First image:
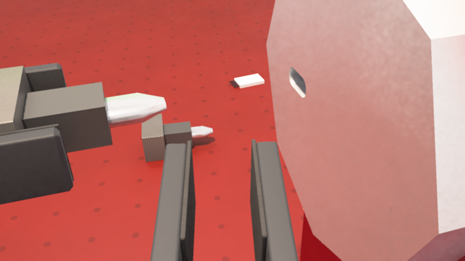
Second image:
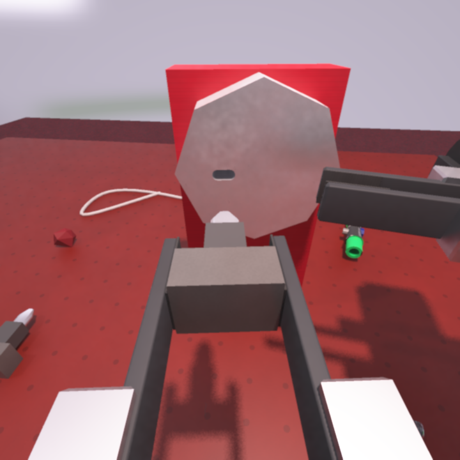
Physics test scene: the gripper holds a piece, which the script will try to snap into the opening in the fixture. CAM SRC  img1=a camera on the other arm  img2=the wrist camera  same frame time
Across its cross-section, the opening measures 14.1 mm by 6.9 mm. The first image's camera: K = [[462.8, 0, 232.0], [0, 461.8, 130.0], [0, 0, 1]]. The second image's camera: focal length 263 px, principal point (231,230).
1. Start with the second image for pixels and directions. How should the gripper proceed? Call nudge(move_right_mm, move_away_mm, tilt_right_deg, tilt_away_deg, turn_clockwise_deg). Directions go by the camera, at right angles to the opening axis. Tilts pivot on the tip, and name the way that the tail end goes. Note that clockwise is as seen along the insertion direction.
nudge(0.0, 0.0, 0, 0, 0)
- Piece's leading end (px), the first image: (165,103)
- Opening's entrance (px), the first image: (297,82)
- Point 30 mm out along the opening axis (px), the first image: (209,96)
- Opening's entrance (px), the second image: (223,175)
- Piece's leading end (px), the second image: (224,213)
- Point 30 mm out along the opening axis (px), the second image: (224,198)
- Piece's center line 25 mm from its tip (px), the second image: (225,246)
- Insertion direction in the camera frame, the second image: [-0.03, -0.59, 0.81]
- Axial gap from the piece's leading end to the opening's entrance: 44.1 mm
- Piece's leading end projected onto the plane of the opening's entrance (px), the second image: (223,175)
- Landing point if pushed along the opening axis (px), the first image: (297,82)
